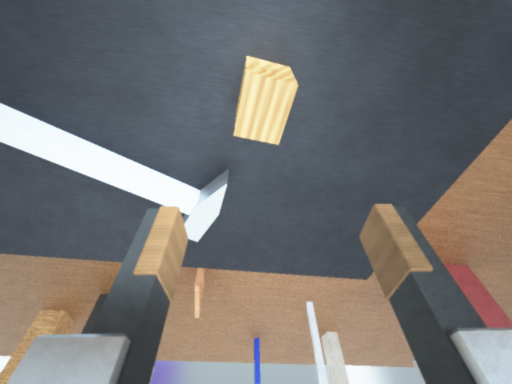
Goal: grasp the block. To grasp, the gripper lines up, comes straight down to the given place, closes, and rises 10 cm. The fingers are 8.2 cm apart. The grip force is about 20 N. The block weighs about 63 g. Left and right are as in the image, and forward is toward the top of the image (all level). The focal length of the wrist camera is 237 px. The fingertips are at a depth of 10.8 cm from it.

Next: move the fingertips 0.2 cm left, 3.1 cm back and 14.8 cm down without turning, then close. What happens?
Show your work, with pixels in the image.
Open fingertips: (219, 132) and (300, 132)
Their height above the table: 1.5 cm
Way in: clear.
The fingers overlap it by 3.7 cm from their tips.
They meet a corner or a slope.
That's too steep for friction to hold.
Answer: It slips out as the fingers close.
